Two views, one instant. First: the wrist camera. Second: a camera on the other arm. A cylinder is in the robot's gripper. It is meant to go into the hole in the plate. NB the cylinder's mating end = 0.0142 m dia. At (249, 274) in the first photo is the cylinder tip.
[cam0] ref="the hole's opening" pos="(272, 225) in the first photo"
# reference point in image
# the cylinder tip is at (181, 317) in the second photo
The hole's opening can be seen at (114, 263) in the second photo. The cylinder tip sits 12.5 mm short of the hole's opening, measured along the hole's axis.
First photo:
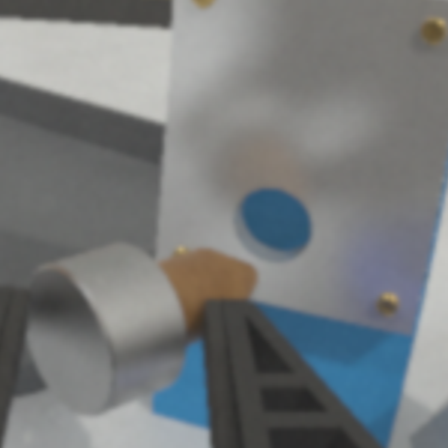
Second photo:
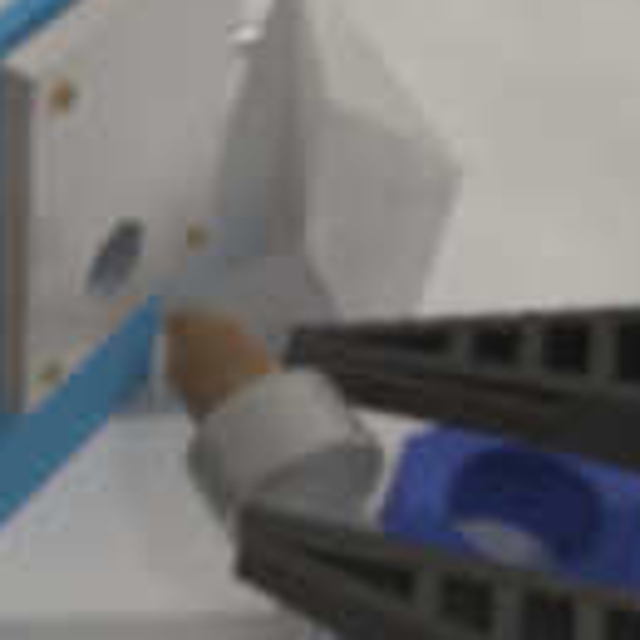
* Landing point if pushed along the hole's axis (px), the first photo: (269, 244)
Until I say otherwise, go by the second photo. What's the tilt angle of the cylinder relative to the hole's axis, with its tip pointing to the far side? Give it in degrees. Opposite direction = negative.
21
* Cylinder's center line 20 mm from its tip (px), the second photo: (245, 411)
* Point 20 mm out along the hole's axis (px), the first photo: (240, 275)
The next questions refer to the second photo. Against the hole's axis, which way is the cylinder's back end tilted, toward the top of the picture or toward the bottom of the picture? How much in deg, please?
Down, 21°
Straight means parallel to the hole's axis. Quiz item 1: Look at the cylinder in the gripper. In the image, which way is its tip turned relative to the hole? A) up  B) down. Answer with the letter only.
A
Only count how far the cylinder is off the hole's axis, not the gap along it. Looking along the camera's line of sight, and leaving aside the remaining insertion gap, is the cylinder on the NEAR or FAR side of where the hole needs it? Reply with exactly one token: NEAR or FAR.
FAR
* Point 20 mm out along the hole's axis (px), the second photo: (227, 321)
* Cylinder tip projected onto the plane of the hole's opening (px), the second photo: (112, 282)
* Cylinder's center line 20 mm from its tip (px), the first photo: (158, 309)
